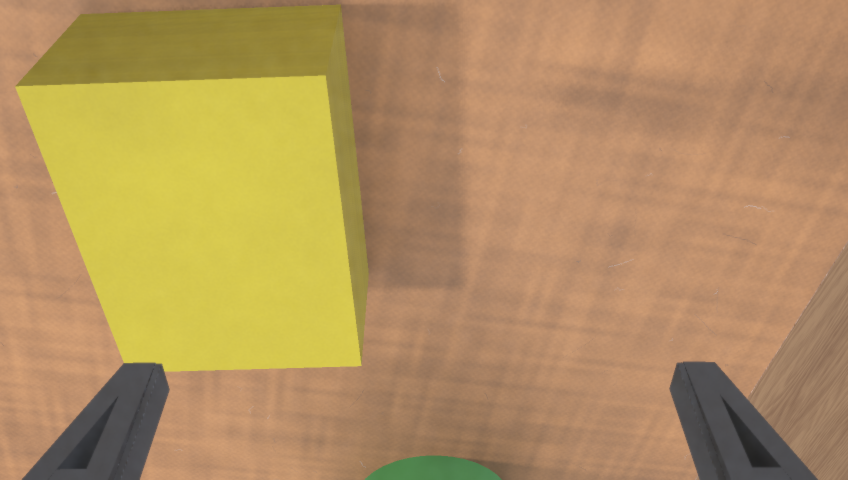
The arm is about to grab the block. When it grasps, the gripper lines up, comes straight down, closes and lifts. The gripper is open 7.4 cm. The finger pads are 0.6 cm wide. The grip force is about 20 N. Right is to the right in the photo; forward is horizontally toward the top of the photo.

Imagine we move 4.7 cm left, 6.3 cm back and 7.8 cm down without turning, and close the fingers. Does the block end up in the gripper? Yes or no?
No

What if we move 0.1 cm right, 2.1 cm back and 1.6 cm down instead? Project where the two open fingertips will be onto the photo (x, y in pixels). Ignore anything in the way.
(216, 390) and (629, 389)

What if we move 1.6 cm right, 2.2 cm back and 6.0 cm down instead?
(328, 243) and (657, 243)

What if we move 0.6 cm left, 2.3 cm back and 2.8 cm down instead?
(195, 347) and (580, 346)
